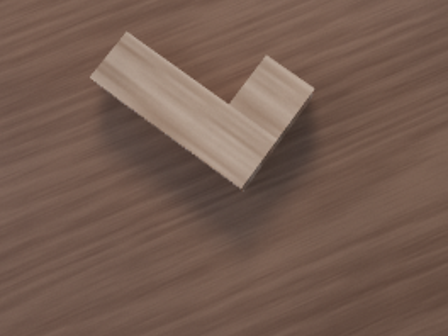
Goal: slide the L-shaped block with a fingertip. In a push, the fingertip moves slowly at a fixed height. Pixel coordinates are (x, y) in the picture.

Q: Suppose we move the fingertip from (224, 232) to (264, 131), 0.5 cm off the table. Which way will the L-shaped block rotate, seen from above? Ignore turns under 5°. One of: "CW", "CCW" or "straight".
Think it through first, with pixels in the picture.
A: In the picture, it goes mostly up.
The center of mass is at (207, 109).
The push's line passes right of the center of mass.
Pushing up, right of the center of mass, turns it counterclockwise.
Answer: CCW
